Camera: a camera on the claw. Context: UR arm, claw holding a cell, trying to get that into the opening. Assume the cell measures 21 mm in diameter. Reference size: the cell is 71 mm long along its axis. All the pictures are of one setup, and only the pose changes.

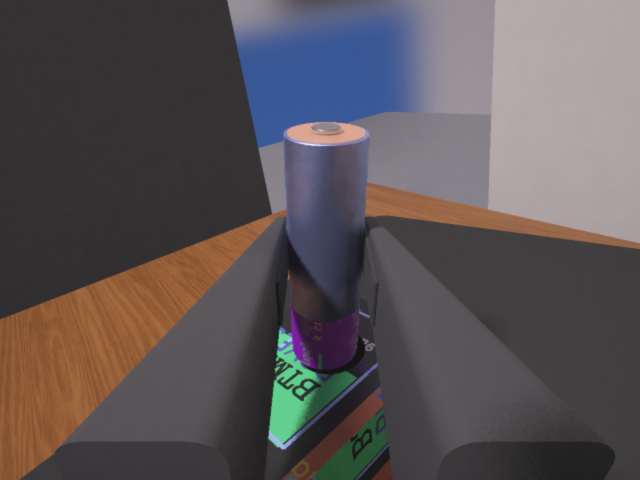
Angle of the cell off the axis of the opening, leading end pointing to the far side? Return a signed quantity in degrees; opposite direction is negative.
5

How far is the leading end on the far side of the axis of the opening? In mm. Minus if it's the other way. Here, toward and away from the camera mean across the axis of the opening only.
0.8

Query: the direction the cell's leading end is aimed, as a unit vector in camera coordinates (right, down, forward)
[0.00, 0.87, 0.49]

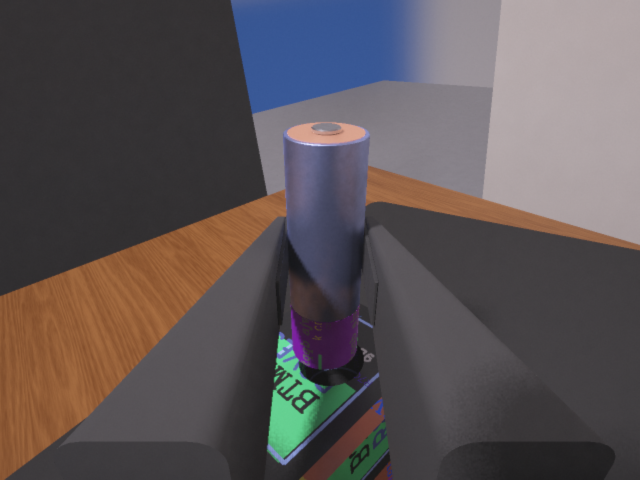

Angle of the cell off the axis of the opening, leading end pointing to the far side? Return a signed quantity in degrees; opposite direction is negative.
1

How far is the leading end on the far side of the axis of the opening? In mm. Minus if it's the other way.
1.0

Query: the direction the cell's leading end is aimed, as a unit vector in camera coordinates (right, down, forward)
[0.00, 0.87, 0.49]

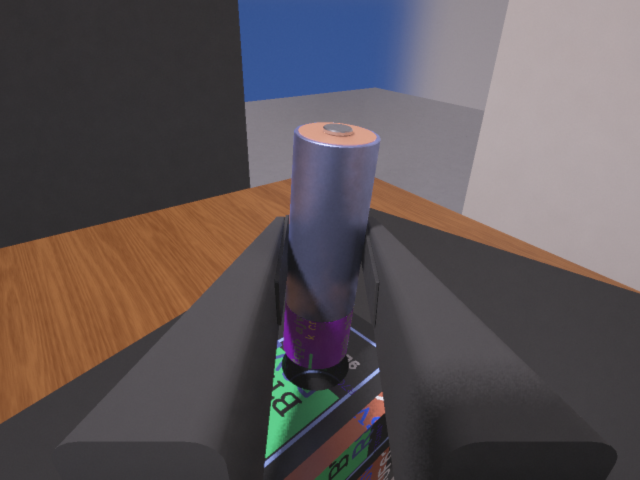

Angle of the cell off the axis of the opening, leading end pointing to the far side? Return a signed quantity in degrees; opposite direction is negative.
0

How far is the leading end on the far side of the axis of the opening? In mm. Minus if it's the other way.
4.0

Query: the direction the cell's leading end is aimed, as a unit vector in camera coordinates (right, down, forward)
[-0.08, 0.86, 0.50]

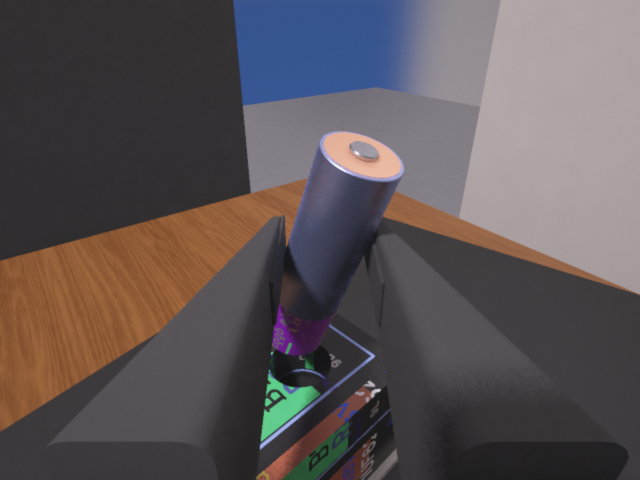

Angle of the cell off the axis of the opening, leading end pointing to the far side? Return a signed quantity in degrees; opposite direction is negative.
13

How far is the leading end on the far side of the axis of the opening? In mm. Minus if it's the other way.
4.0

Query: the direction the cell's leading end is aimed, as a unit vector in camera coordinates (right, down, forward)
[-0.27, 0.72, 0.63]

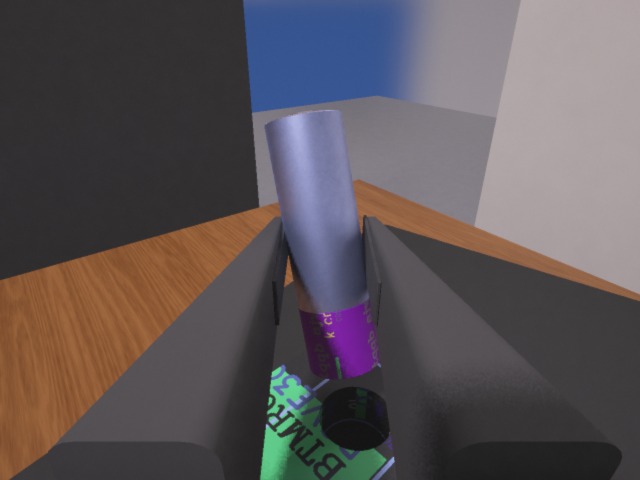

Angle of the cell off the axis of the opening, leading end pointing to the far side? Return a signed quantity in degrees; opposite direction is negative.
-19

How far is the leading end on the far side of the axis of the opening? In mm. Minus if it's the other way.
7.0

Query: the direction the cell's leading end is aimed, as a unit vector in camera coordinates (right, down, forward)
[0.17, 0.97, 0.15]

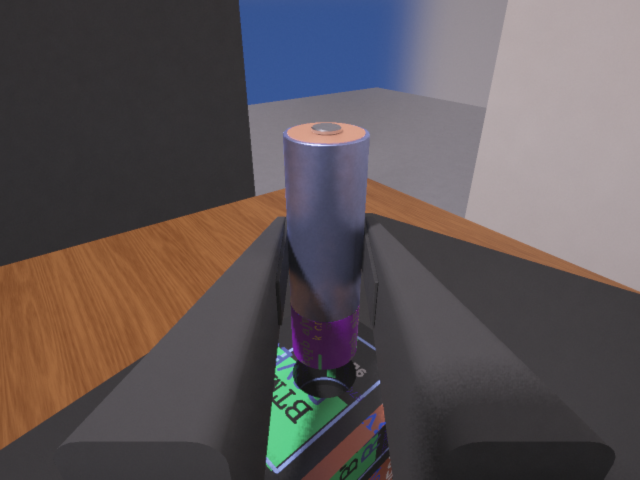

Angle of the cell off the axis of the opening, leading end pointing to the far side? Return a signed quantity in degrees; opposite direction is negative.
0

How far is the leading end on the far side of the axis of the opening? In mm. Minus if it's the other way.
0.0

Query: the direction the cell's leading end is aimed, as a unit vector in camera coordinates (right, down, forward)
[0.00, 0.87, 0.49]

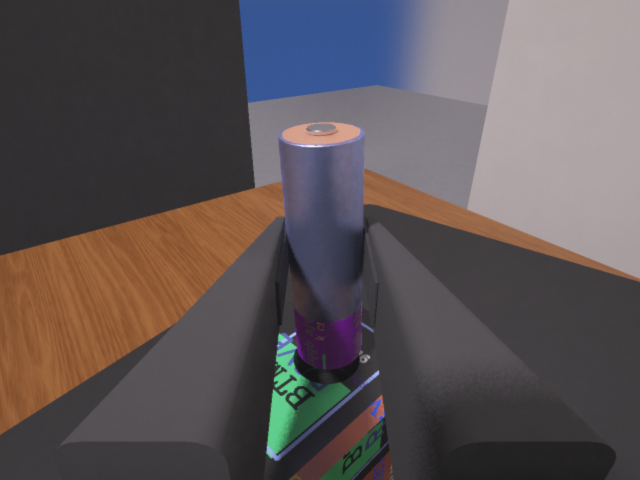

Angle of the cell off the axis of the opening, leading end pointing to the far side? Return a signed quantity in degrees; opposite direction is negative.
0

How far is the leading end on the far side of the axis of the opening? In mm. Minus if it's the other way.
1.8

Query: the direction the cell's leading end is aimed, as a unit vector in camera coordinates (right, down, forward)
[0.04, 0.87, 0.50]
